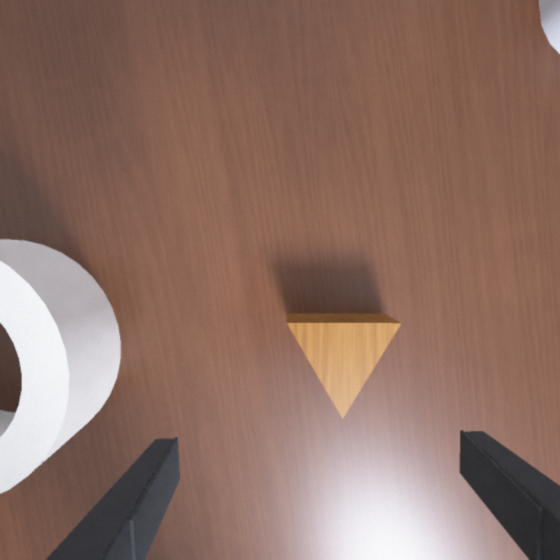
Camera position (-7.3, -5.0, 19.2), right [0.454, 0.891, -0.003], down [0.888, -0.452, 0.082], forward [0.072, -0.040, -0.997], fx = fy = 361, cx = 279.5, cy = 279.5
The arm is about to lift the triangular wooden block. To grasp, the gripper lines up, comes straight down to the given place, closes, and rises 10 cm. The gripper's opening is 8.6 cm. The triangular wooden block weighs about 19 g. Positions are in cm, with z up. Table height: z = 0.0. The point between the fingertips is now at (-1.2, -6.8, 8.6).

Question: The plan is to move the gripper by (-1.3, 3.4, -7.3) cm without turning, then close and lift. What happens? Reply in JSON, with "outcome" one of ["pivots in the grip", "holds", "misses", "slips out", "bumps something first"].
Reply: {"outcome": "holds"}

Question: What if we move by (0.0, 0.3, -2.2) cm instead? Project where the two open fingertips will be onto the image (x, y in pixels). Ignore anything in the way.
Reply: (204, 419) and (438, 413)

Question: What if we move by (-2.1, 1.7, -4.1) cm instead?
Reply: (219, 339) and (427, 334)

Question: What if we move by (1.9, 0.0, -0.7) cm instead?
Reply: (212, 496) and (473, 490)
